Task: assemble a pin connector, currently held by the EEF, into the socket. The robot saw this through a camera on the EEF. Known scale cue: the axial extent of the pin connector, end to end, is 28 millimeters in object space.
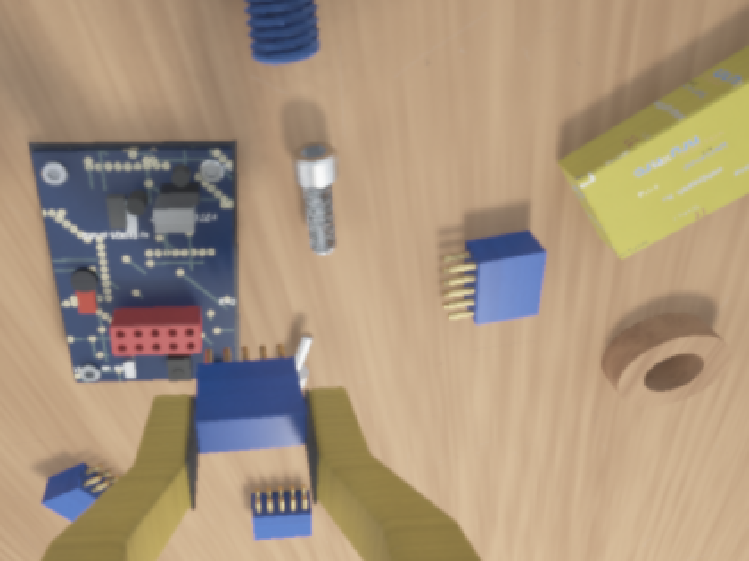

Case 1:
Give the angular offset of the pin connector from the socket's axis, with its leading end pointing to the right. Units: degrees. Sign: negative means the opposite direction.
-1.9
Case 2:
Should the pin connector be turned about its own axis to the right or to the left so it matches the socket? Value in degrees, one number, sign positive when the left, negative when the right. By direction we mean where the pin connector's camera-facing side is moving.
-1.5
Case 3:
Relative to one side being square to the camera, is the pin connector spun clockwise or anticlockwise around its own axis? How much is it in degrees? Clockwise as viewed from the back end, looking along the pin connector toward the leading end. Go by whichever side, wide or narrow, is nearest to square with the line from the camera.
2.3° clockwise
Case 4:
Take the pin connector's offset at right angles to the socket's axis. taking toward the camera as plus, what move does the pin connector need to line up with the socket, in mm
-3 mm
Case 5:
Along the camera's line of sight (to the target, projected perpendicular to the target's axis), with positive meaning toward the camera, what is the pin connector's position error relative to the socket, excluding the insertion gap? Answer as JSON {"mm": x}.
{"mm": 3}
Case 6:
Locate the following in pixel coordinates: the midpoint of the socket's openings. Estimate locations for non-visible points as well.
(155, 340)
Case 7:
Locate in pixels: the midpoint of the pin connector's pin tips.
(244, 355)
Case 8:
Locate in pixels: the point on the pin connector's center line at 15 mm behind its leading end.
(248, 394)
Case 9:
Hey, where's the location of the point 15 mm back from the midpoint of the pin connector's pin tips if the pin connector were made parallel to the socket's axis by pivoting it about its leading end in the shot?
(246, 394)
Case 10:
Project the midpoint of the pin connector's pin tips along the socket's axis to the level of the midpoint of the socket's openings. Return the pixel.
(244, 337)
